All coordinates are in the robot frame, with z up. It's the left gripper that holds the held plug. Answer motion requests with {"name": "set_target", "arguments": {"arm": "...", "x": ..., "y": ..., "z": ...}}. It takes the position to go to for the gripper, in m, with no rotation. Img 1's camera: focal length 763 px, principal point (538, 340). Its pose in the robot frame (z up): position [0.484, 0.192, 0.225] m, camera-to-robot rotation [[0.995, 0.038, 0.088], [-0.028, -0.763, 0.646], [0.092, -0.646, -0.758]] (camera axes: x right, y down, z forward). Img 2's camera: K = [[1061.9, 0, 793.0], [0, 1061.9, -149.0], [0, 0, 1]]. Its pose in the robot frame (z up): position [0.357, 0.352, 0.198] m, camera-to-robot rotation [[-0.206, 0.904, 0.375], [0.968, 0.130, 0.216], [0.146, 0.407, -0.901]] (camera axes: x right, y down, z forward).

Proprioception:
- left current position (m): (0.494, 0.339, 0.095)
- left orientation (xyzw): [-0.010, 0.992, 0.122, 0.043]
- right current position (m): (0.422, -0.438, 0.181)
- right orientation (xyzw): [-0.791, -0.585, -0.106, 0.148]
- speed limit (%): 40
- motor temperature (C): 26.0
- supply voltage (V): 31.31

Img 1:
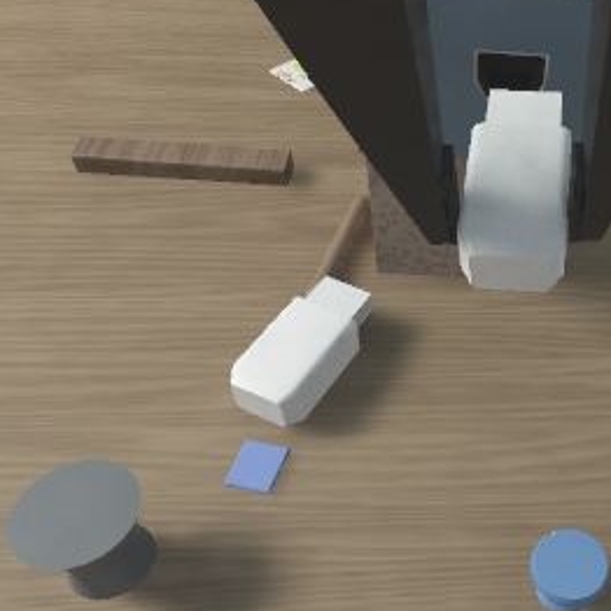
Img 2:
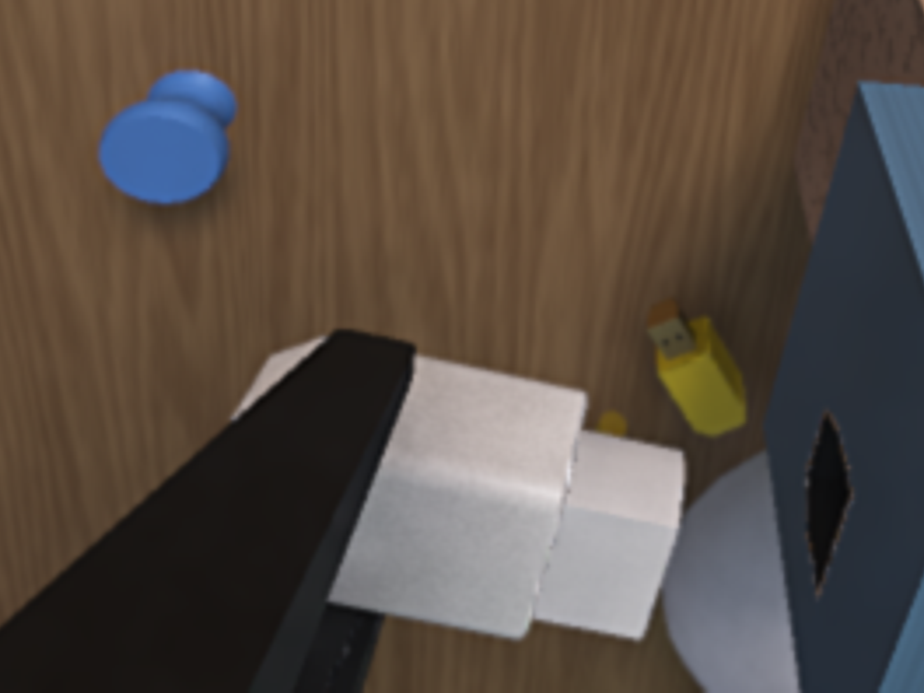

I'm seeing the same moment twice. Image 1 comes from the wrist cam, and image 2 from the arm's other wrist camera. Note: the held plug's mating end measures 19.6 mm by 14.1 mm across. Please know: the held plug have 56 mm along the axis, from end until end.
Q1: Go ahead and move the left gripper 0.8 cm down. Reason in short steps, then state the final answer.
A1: Now at (0.494, 0.339, 0.095)
Move by (0.000, 0.000, -0.008)
x: 0.494 + 0.000 = 0.494
y: 0.339 + 0.000 = 0.339
z: 0.095 - 0.008 = 0.087
Answer: {"name": "set_target", "arguments": {"arm": "left", "x": 0.494, "y": 0.339, "z": 0.087}}
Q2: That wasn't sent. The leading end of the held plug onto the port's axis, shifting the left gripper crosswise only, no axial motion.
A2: {"name": "set_target", "arguments": {"arm": "left", "x": 0.490, "y": 0.339, "z": 0.092}}
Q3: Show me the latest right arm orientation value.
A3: [-0.791, -0.585, -0.106, 0.148]
